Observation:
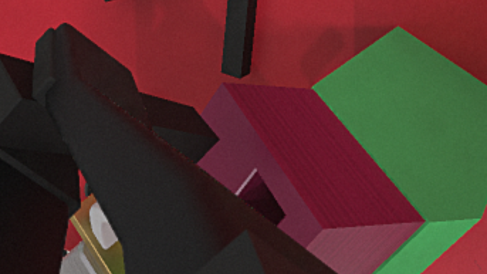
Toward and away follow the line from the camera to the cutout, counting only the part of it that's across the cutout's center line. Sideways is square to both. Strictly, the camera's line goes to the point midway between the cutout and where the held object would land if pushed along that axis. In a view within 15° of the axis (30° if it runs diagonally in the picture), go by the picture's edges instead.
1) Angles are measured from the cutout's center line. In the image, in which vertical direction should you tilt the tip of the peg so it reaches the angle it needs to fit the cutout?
Up
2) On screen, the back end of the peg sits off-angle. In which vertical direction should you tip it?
Down
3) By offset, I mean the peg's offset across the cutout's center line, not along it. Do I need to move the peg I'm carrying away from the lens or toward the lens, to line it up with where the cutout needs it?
I need to move it toward the lens.
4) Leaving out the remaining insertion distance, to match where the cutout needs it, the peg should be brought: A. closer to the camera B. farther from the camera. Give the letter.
A
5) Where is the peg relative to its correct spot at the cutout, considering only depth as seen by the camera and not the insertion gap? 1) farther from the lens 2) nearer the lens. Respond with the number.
1
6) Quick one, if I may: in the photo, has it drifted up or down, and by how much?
Up, 19.0 mm
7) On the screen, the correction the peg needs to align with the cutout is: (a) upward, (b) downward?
(b) downward
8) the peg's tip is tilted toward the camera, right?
no
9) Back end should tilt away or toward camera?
away
